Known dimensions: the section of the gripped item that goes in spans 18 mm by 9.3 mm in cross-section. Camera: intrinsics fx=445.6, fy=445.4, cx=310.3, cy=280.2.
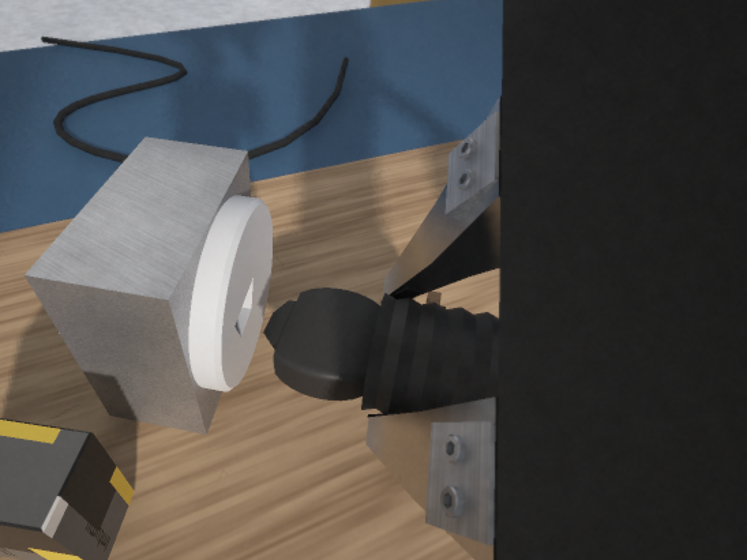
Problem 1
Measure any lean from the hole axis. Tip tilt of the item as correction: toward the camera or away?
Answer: As correction, the tip should be tilted 7° toward the camera.

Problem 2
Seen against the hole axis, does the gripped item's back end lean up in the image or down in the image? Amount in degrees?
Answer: Down, 2°

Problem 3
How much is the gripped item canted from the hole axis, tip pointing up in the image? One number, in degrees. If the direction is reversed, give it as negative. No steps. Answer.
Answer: +2

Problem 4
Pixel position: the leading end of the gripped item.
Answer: x=268, y=327

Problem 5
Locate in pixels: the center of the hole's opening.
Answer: x=245, y=312

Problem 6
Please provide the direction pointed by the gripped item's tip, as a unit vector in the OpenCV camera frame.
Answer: [-0.96, -0.18, 0.22]

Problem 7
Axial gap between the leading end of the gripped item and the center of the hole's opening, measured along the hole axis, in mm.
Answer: 8.4 mm

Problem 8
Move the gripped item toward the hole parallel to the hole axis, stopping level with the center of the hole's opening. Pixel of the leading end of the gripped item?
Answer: x=243, y=322
